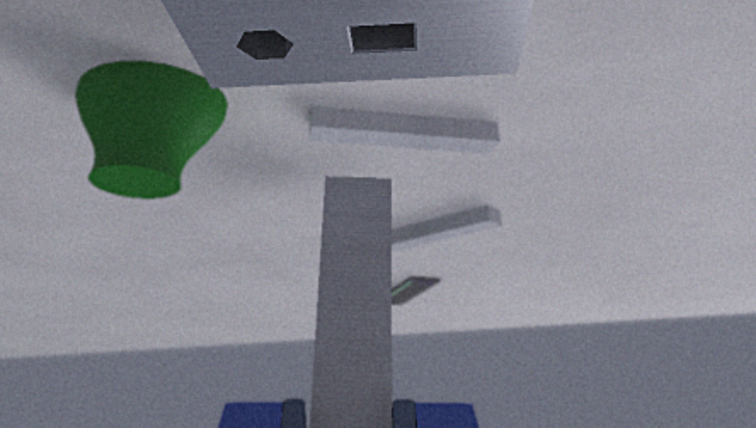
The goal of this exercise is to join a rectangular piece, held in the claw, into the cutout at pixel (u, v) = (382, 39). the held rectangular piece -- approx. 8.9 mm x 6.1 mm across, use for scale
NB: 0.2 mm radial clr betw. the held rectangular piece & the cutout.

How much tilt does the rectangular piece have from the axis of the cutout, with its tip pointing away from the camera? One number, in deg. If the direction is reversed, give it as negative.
-1
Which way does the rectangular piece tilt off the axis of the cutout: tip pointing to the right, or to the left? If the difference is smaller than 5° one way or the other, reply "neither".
neither
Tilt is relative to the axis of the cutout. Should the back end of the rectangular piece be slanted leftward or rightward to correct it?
It should be slanted rightward.
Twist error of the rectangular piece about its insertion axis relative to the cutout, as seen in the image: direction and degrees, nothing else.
clockwise 6°
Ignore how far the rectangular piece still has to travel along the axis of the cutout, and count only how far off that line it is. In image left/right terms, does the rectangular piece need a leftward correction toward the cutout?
No
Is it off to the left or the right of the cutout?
left
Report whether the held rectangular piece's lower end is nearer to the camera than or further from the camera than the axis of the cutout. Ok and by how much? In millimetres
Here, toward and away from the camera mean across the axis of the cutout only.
Further, 7.6 mm
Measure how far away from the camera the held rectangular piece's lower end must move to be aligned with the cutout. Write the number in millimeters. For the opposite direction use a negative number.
-7.6
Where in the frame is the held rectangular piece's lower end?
[357, 185]
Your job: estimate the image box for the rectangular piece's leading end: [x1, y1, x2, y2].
[325, 175, 391, 193]
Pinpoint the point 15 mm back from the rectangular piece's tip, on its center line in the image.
[354, 304]
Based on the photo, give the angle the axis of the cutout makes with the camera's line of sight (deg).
55°
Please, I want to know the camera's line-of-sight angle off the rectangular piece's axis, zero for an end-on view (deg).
70°
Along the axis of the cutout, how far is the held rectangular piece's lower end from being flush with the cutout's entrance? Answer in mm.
19.1 mm
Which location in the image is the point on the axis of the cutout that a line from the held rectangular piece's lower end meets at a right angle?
[386, 162]
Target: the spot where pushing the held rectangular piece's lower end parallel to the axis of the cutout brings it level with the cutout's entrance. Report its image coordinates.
[357, 66]
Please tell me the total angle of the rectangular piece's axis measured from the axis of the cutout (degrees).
2°
